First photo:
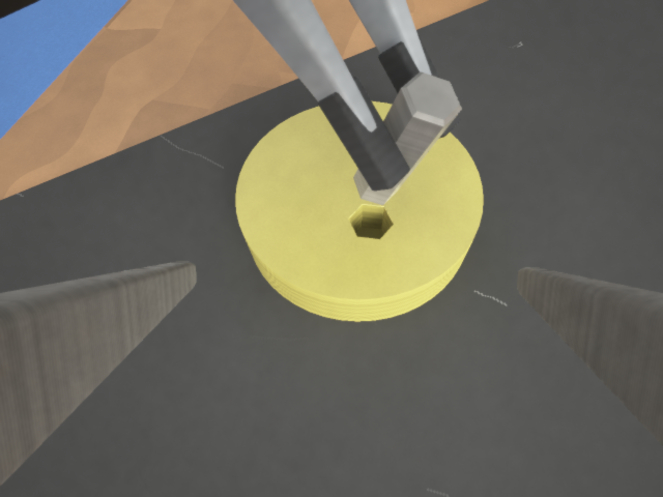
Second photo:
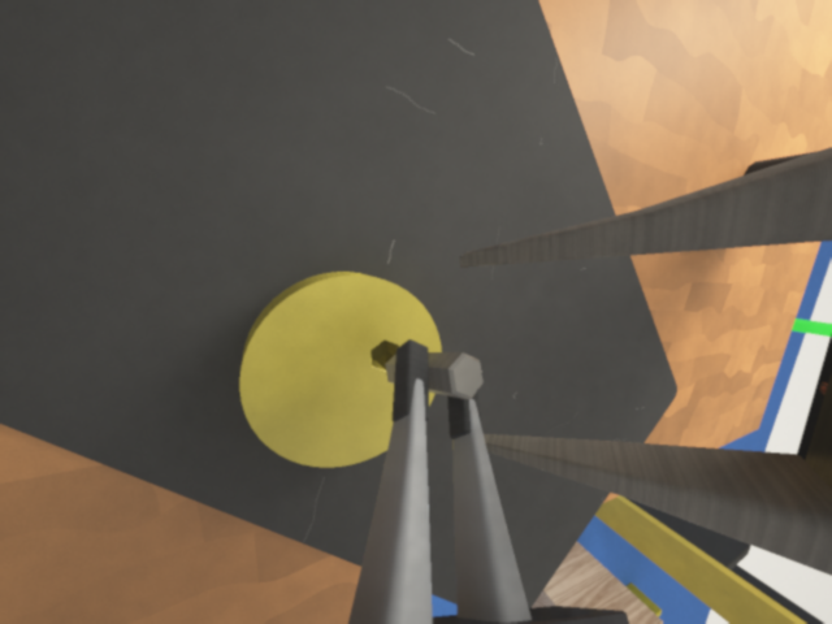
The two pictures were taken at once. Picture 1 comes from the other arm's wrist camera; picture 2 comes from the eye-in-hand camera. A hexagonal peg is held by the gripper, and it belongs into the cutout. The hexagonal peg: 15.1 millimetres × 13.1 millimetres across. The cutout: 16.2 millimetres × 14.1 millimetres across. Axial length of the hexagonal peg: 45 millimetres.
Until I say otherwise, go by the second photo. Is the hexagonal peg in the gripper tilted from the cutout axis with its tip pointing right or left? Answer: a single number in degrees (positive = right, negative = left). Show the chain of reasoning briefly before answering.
Tip at (399, 369)
30 mm back along its center line: (440, 373)
If it were straight, that would be at (432, 399)
The difference has a component of 9.8 px right
At about 2.56 px/mm, that's 9.8 / 2.56 = 3.8 mm
Its back end leans asin(3.8 / 30) = 7° that way, so its tip points left
Final answer: -7

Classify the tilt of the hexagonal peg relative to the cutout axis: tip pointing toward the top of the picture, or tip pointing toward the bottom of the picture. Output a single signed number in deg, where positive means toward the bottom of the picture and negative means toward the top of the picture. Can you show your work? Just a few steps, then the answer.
Tip at (399, 369)
30 mm back along its center line: (440, 373)
If it were straight, that would be at (432, 399)
The difference has a component of 22.0 px toward the top of the picture
At about 2.64 px/mm, that's 22.0 / 2.64 = 8.3 mm
Its back end leans asin(8.3 / 30) = 16° that way, so its tip points toward the bottom of the picture
Final answer: 16

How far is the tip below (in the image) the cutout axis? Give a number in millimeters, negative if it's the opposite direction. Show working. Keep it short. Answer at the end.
Tip at (399, 369), cutout at (385, 355)
Gap along the axis ≈ 19.3 mm
Pushed straight in, it lands at (383, 355)
Its miss has a component of 0.4 px toward the top of the picture
Scale that way ≈ 1.95 px/mm
Offset = 0.4 / 1.95 = 0.2 mm
Final answer: -0.2

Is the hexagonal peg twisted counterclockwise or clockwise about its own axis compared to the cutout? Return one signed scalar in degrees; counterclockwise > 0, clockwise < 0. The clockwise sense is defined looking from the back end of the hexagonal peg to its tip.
-2
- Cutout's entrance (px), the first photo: (371, 221)
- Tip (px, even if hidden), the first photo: (374, 185)
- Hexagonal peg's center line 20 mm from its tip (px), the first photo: (395, 153)
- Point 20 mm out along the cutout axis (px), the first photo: (373, 186)
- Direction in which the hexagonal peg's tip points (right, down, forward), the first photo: [-0.21, 0.31, 0.93]
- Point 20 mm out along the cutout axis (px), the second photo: (402, 370)
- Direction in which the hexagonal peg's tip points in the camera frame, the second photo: [-0.55, 0.07, 0.83]
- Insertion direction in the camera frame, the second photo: [-0.46, -0.22, 0.86]
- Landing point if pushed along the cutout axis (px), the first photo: (371, 218)

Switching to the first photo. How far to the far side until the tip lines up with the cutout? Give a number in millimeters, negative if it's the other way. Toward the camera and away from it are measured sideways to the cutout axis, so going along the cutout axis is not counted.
-1.0

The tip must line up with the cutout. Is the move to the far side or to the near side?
Near side
